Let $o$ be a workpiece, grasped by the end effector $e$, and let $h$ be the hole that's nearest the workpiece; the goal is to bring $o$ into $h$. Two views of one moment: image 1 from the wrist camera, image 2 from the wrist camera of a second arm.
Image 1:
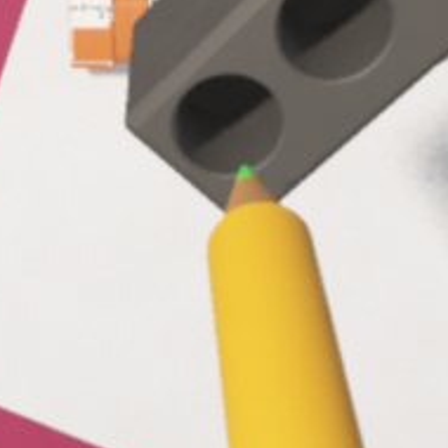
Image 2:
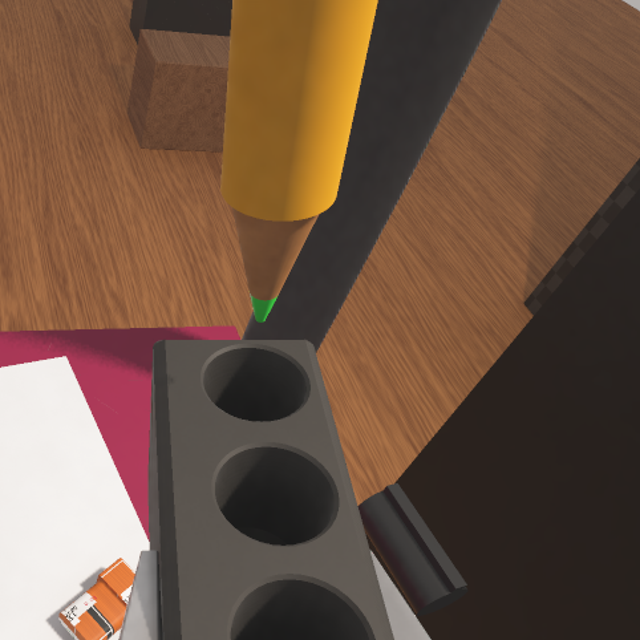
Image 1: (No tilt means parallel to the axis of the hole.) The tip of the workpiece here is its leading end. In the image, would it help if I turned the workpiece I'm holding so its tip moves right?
Yes

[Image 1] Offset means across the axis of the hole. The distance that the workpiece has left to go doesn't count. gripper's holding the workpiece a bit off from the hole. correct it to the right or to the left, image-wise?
to the left

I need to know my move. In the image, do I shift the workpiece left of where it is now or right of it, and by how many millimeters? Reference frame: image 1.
Left of it, 2.5 mm

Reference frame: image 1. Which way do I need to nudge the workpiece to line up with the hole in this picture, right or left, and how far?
Left, 2.5 mm
